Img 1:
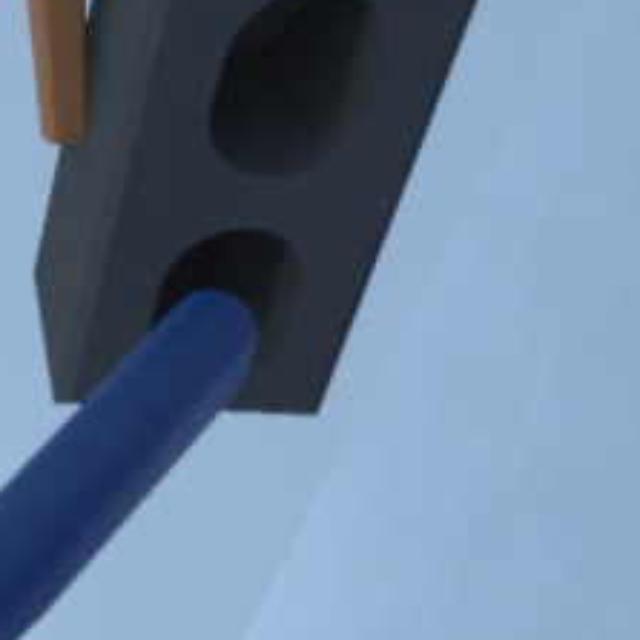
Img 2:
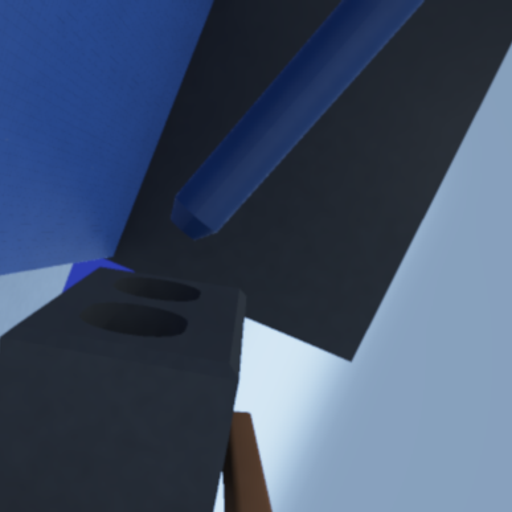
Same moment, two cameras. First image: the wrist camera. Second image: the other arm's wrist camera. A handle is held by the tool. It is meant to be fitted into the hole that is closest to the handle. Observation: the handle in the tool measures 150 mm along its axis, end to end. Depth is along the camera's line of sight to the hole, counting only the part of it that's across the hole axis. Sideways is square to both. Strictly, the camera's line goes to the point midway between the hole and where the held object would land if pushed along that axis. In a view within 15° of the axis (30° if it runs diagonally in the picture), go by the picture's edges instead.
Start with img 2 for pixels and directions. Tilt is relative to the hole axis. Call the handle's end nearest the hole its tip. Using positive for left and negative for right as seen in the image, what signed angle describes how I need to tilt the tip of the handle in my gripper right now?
-32°

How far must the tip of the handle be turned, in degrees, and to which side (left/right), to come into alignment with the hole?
32 degrees, right

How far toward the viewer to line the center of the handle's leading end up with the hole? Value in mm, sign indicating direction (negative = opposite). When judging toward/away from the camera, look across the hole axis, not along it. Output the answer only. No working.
-5

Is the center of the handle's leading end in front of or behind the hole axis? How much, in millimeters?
5 mm in front

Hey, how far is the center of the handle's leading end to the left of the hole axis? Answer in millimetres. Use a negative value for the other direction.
-3

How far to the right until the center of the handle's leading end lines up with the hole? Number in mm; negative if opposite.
-3

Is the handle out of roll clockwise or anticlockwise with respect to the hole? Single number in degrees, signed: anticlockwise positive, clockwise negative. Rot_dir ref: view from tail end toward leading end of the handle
0

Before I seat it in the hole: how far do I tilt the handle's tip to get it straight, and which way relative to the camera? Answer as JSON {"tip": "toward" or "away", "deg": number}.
{"tip": "toward", "deg": 2}

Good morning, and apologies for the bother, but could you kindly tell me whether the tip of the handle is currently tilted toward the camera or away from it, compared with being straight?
Away
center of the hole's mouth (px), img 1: x=224, y=308
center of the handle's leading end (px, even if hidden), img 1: x=221, y=334
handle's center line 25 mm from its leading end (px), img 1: x=131, y=432
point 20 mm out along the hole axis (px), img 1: x=250, y=395
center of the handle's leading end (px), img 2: x=183, y=228
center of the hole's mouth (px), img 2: x=157, y=288
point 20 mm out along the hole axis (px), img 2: x=172, y=192
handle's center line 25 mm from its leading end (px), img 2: x=272, y=126
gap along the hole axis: 14 mm
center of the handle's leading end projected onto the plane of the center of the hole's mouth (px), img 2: x=172, y=295
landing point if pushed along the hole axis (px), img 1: x=204, y=275
